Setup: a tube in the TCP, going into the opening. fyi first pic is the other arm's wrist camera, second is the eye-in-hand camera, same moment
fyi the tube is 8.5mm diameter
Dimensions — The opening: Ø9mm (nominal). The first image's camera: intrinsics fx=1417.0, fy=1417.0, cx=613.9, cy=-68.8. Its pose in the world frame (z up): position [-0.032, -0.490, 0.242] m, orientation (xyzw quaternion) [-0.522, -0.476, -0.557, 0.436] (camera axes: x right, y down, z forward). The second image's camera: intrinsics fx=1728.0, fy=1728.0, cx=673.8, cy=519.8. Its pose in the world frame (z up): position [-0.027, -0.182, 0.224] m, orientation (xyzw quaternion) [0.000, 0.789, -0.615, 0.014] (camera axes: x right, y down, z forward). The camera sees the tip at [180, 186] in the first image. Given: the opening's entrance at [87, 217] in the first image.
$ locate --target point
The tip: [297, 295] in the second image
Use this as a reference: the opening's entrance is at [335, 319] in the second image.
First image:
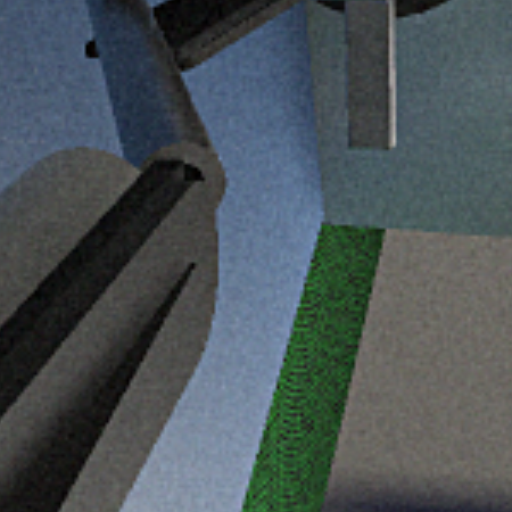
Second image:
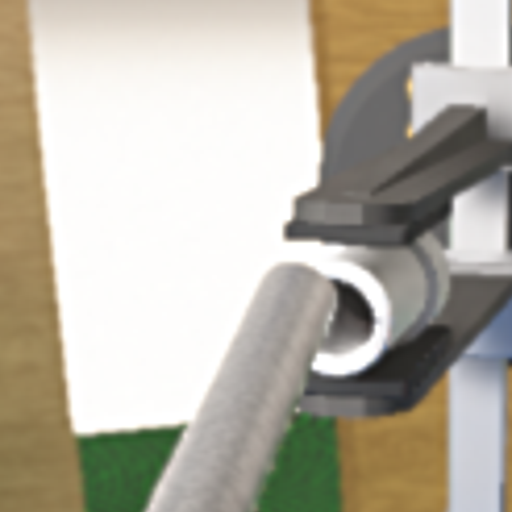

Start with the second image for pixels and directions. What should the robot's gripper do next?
Tilt the tube's back end 21.5° up in the image, pivoting on its tip. Shift the tube 1.3 mm right and 4.5 mm down in the image. Then push it straight in.
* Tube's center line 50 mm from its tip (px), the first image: [138, 65]
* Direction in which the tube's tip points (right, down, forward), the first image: [0.39, 0.14, -0.91]
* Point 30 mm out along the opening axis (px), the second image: [271, 370]
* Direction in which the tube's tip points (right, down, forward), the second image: [0.05, -0.61, 0.79]
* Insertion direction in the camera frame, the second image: [0.02, -0.27, 0.96]
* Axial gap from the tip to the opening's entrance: 11.9 mm
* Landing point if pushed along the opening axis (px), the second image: [321, 279]
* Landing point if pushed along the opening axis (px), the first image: [140, 234]

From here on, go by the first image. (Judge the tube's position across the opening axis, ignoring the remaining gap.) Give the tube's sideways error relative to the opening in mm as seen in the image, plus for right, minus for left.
+4.5 mm
